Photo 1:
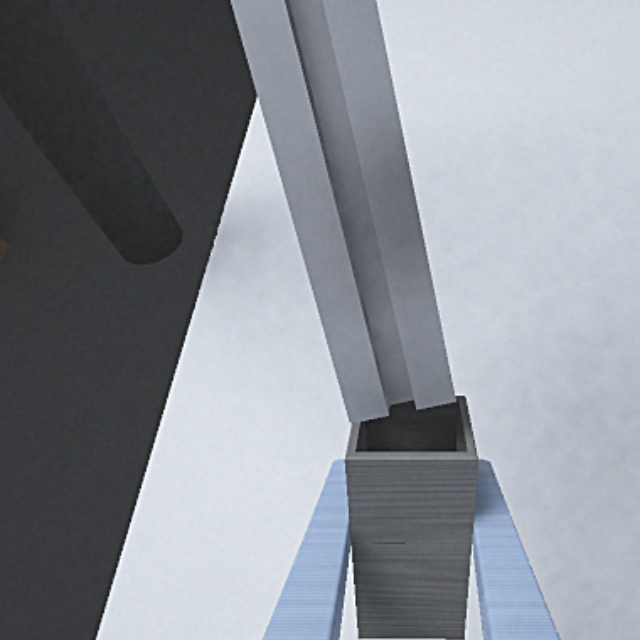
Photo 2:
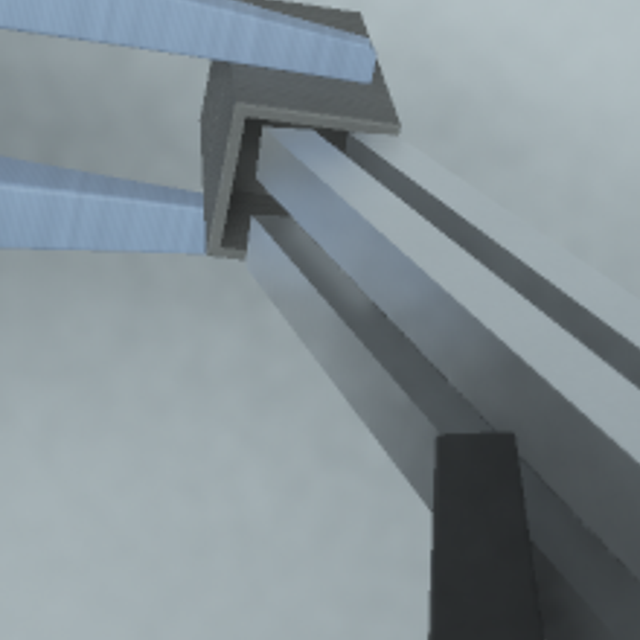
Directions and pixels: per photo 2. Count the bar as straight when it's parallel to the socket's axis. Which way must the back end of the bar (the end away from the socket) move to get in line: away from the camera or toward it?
Away from the camera

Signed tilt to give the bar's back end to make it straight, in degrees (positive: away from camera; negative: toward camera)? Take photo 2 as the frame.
+8.7°

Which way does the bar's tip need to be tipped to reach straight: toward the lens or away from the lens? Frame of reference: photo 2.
Toward the lens, by 8.7°.

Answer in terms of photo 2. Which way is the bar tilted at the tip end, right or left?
Left

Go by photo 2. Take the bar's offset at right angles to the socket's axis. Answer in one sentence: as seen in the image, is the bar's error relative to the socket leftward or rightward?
Its error is rightward.

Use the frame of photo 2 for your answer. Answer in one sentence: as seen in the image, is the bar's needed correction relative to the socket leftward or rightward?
Its needed correction is leftward.

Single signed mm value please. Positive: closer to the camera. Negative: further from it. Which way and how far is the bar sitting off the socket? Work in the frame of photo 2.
0.9
